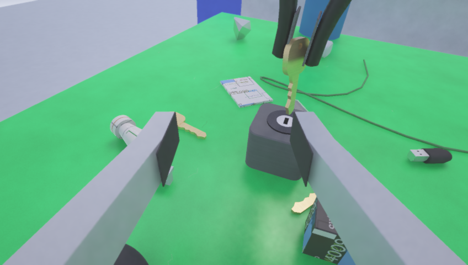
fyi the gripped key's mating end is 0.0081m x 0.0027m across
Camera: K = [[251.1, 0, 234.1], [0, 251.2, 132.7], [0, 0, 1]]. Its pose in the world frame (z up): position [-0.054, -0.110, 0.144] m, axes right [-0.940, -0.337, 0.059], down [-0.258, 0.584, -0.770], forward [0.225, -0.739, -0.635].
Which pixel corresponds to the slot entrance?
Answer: (286, 121)
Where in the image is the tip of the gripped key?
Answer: (288, 113)
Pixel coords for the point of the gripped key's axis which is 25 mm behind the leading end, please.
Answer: (293, 79)
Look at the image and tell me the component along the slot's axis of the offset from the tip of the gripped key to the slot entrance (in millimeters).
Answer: 9.1 mm
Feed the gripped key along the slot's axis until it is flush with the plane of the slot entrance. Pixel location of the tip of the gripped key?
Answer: (286, 123)
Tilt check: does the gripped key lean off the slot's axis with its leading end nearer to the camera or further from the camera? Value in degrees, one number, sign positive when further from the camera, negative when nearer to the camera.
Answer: -6.3
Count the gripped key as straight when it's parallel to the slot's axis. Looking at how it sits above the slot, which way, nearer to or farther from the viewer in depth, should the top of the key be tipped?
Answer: Toward the viewer
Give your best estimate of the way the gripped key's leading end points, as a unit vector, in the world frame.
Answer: [-0.09, 0.10, -0.99]
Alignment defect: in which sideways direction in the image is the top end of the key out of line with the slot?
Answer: Left
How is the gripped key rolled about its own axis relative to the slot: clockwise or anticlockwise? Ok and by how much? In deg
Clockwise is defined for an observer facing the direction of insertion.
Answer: Unclear from this view: probably between 43.0 degrees clockwise and 6.0 degrees clockwise. A closer look or another angle would help.
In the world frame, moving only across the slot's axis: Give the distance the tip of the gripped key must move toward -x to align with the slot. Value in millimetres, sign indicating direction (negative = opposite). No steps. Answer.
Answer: -0.6
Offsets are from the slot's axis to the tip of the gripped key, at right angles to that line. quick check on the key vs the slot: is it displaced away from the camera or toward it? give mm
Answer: toward the camera, 3.7 mm
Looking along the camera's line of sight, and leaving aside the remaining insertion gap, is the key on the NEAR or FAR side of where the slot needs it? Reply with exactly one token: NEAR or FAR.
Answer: NEAR
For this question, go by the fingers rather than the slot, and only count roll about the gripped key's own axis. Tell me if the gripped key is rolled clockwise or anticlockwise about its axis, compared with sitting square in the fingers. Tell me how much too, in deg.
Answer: Can't tell exactly from this view: probably between 52.0 degrees clockwise and 15.0 degrees clockwise. I'd look again from closer, or from another side.
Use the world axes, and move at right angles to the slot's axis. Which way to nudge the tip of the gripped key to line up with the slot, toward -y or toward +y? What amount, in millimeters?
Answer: -y, 3.6 mm
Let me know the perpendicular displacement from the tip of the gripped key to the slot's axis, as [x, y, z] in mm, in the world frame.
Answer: [0.6, -3.6, 0.0]
